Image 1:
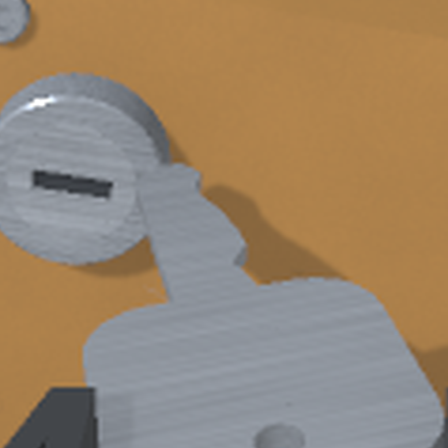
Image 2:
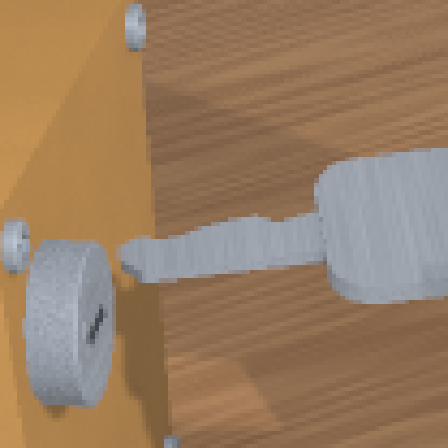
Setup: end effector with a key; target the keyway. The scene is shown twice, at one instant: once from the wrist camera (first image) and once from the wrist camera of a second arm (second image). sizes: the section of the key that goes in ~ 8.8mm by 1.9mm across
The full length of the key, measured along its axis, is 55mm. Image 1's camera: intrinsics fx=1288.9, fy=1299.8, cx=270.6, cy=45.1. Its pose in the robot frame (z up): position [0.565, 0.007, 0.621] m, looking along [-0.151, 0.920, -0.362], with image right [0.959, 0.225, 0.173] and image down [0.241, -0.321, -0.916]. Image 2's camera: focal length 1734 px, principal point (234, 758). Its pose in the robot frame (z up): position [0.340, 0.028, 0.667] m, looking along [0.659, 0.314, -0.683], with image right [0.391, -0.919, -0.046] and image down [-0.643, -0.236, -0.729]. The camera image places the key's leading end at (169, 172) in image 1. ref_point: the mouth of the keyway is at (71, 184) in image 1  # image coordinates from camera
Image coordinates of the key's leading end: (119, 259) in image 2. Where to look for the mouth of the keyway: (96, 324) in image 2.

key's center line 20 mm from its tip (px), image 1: (204, 262)
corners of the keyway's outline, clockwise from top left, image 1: (33, 169), (112, 181), (110, 199), (31, 186)
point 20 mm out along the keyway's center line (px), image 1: (43, 278)
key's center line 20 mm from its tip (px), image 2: (263, 241)
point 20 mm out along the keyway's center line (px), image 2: (242, 331)
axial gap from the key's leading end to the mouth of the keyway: 1 mm
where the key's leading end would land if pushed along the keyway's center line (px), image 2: (111, 258)
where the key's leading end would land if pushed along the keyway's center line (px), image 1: (170, 167)
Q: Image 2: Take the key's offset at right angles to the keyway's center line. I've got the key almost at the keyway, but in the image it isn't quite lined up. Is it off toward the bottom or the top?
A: top
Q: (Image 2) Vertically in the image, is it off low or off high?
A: High
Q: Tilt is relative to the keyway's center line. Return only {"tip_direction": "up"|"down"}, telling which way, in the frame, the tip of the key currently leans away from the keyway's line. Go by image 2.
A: {"tip_direction": "down"}
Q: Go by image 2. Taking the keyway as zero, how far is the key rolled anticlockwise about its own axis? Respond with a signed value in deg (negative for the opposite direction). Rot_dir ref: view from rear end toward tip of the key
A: +12.7
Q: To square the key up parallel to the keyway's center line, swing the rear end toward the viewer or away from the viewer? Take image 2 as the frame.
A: toward
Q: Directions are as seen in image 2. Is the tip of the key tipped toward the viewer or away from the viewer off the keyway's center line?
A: toward
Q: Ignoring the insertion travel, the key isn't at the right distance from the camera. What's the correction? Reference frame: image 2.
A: Bring it closer to the camera.
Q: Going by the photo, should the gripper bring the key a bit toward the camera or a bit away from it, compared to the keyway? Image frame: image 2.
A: A bit toward the camera, 7 mm.
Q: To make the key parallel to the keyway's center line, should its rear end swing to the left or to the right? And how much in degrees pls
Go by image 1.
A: 13.7 deg left
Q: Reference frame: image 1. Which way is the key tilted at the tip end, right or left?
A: Left
